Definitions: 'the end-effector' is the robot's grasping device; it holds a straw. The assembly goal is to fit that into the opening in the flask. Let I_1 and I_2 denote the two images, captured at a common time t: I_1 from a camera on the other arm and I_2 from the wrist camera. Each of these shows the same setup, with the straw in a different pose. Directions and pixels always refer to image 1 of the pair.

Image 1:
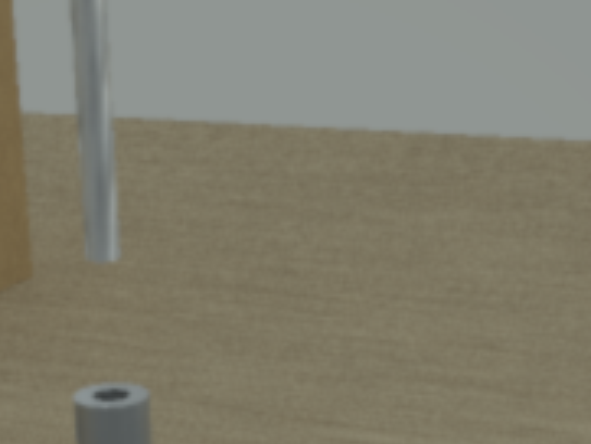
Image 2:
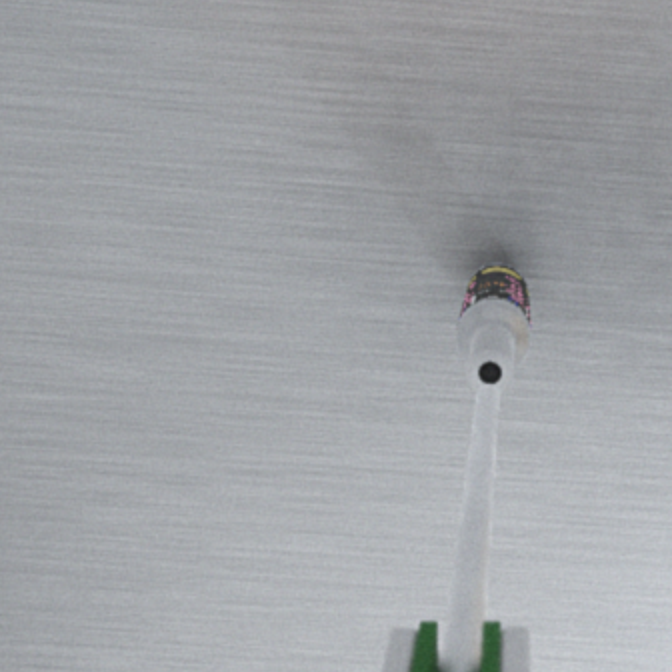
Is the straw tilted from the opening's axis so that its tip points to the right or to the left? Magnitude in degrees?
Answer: 0°

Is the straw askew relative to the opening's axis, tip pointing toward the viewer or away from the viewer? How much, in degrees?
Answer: 0°

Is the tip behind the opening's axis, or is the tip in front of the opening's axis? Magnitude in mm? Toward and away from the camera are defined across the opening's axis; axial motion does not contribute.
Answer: 0.0 mm

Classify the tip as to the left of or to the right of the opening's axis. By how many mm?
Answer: 0.0 mm

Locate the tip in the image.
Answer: [103, 257]

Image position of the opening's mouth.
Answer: [111, 395]

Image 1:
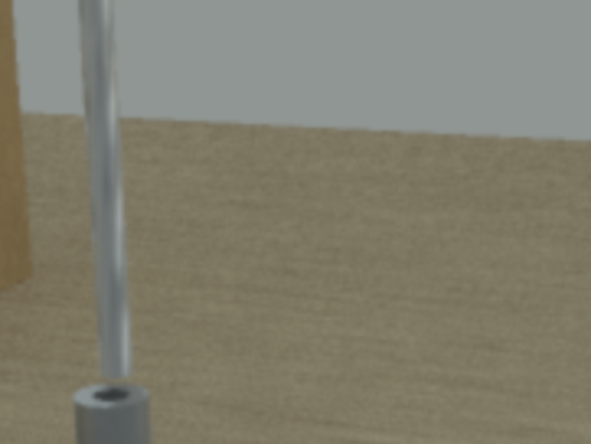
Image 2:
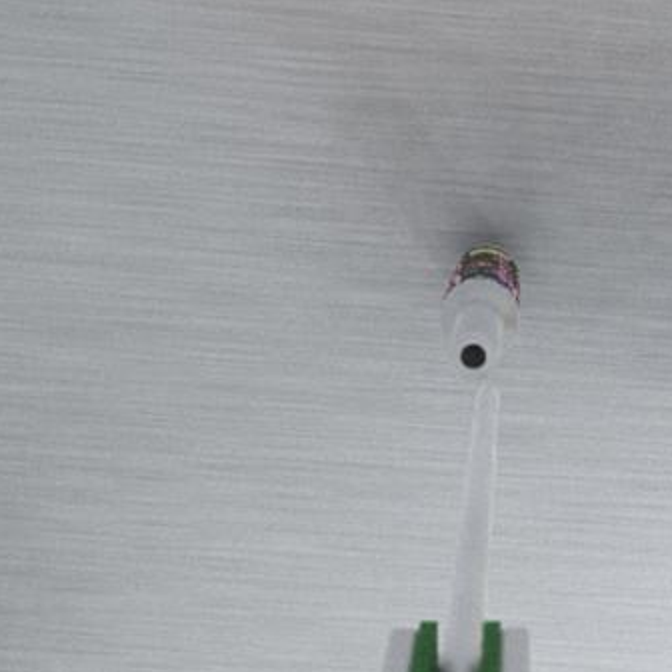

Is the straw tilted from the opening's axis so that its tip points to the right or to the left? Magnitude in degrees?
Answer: 0°

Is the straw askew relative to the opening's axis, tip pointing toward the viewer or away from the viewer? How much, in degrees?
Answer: 0°

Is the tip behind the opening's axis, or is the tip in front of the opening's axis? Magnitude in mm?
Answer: behind, 8.6 mm

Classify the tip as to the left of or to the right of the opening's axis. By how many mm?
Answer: right, 1.0 mm

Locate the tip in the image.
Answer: [116, 373]

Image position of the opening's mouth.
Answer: [111, 395]
